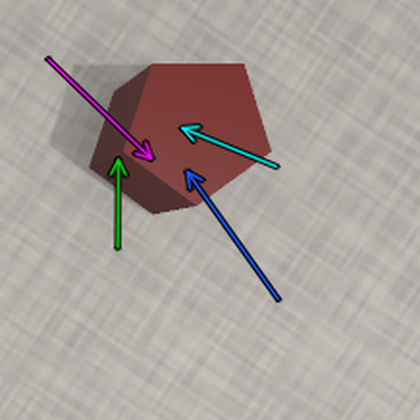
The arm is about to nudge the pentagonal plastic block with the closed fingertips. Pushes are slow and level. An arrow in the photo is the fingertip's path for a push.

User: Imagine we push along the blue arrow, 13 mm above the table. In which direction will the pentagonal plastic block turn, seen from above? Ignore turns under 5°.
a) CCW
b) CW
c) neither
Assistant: c
